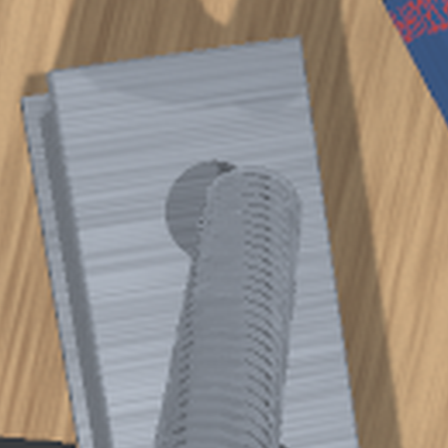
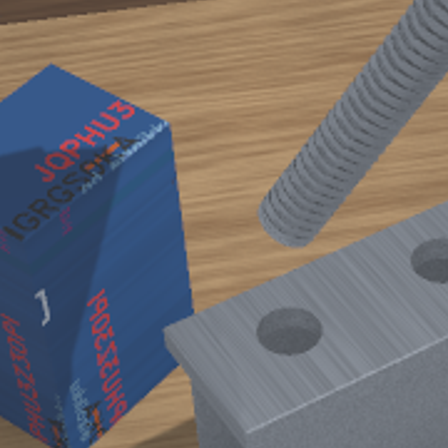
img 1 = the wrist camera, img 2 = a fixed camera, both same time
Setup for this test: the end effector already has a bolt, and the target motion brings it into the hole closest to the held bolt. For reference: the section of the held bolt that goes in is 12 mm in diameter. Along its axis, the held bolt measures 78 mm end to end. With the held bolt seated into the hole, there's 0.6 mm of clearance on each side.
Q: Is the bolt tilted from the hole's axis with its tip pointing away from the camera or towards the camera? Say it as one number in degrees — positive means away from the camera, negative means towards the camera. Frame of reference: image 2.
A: 4
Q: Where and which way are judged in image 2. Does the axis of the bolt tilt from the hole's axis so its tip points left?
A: Yes
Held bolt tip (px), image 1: (252, 209)
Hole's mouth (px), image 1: (215, 212)
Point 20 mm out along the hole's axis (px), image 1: (242, 209)
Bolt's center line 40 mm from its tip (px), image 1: (224, 396)
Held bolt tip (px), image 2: (284, 224)
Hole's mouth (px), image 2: (289, 331)
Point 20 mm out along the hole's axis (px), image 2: (284, 257)
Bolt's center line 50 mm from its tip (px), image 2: (432, 34)
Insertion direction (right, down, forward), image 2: [0.03, 0.60, 0.80]
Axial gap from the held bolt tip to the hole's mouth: 28.7 mm
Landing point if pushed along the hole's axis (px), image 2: (290, 332)
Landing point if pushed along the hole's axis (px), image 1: (211, 213)
